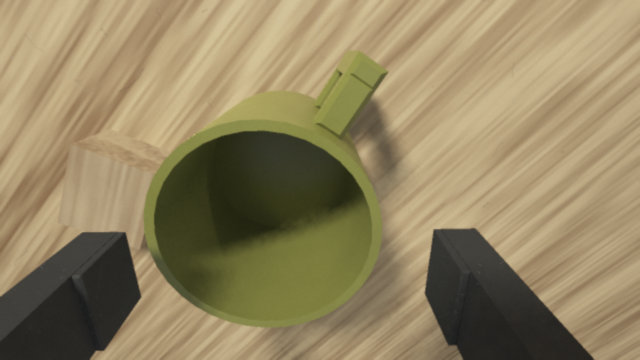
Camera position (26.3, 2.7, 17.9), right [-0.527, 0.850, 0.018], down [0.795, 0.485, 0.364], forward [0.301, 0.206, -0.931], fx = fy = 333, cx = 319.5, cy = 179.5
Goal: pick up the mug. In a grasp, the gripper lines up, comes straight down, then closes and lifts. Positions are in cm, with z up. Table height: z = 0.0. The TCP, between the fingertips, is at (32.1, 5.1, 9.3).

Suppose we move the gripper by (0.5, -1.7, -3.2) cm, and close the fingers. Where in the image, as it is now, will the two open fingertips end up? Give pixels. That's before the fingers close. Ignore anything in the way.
(130, 206) and (360, 204)

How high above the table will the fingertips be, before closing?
6.1 cm

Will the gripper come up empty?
Yes
